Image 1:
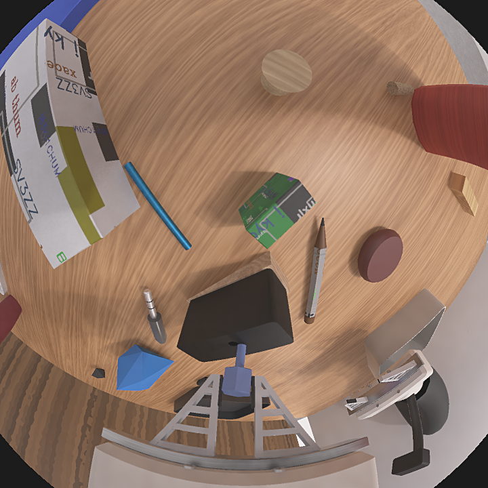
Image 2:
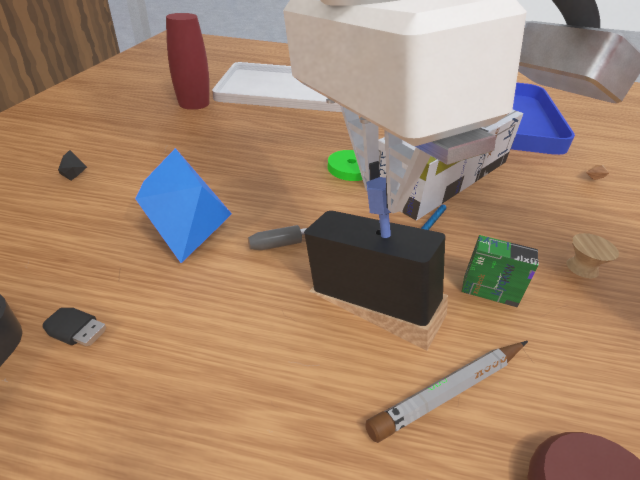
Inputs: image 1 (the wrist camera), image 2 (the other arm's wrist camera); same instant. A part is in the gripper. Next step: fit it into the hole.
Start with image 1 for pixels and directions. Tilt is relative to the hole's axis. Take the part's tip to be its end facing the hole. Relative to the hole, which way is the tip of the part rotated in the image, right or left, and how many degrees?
Right, 3 degrees
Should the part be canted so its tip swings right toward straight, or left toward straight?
Left
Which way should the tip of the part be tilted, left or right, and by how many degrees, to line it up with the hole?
Left, 3 degrees
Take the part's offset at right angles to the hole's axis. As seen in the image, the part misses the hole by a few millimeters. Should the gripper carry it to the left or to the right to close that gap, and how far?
To the left, 5.4 mm
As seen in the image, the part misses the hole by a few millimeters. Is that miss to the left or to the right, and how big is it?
To the right, 5.4 mm
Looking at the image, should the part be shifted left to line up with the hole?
Yes
